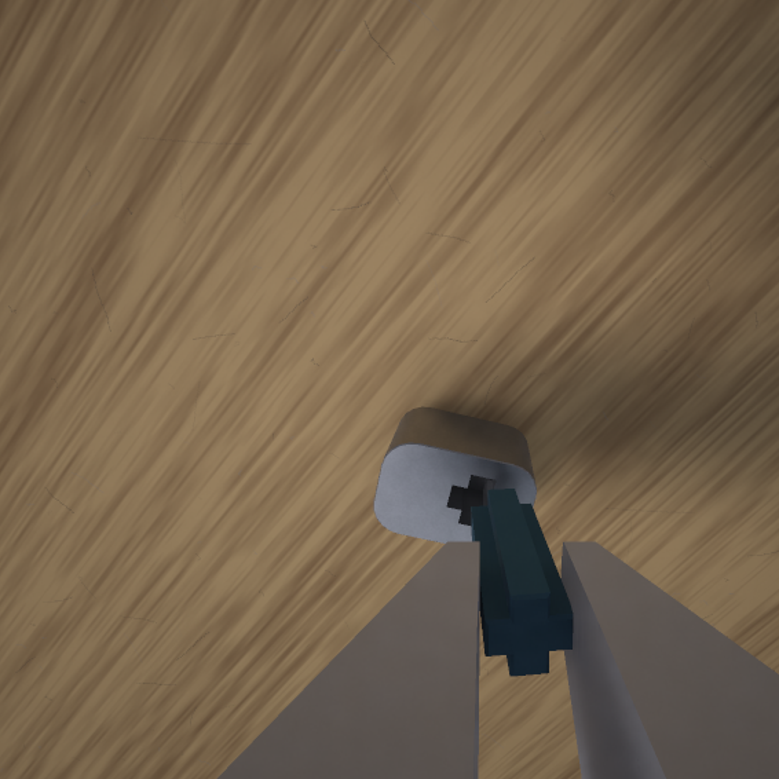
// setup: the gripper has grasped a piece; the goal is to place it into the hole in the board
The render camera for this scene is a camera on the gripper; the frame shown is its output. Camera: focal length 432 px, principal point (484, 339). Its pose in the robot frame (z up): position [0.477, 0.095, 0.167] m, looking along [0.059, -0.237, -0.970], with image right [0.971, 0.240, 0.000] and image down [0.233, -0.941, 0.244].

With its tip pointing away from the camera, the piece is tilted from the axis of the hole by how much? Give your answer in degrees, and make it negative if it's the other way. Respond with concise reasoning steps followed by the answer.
Tip at (501, 516)
30 mm back along its center line: (520, 598)
If it were straight, that would be at (506, 613)
The difference has a component of 13.2 px nearer to the camera
At about 4.14 px/mm, that's 13.2 / 4.14 = 3.2 mm
Its back end leans asin(3.2 / 30) = 6° that way, so its tip points further from the camera
=> 6
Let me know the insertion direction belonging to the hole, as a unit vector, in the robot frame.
[0.00, 0.00, -1.00]
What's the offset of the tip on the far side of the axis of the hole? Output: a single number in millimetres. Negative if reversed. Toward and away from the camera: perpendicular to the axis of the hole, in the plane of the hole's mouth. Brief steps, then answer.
Tip at (501, 516), hole at (477, 502)
Gap along the axis ≈ 8.1 mm
Pushed straight in, it lands at (499, 498)
Its miss has a component of 3.7 px nearer to the camera
Scale that way ≈ 3.09 px/mm
Offset = 3.7 / 3.09 = 1.2 mm
=> -1.2
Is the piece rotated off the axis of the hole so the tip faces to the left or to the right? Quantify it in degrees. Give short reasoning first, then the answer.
Tip at (501, 516)
30 mm back along its center line: (520, 598)
If it were straight, that would be at (506, 613)
The difference has a component of 14.4 px to the right
At about 5.05 px/mm, that's 14.4 / 5.05 = 2.9 mm
Its back end leans asin(2.9 / 30) = 6° that way, so its tip points to the left
=> left, 6°
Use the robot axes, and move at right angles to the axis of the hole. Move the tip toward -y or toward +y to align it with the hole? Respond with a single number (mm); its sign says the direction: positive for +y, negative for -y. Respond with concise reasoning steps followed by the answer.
Move to the right ≈ -6.5 mm, along [0.97, 0.25, 0.00]
Move further from the camera ≈ 1.2 mm, along [0.25, -0.97, 0.00]
y: -6.5 × 0.25 + 1.2 × -0.97 = -2.8 mm
=> -2.8
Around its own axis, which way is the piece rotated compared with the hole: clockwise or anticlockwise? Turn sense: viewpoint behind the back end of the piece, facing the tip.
anticlockwise
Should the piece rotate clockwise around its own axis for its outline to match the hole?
yes
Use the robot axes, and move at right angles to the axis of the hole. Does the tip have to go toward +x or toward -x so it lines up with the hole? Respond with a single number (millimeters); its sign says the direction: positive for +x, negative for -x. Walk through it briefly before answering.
Move to the right ≈ -6.5 mm, along [0.97, 0.25, 0.00]
Move further from the camera ≈ 1.2 mm, along [0.25, -0.97, 0.00]
x: -6.5 × 0.97 + 1.2 × 0.25 = -6.0 mm
=> -6.0
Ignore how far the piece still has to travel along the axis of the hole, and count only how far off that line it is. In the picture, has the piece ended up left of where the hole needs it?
No
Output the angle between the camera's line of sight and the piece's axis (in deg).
31°
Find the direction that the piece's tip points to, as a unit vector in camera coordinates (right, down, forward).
[-0.09, -0.14, 0.99]
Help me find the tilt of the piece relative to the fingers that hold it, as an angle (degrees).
8°
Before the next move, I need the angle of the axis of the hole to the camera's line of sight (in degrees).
35°
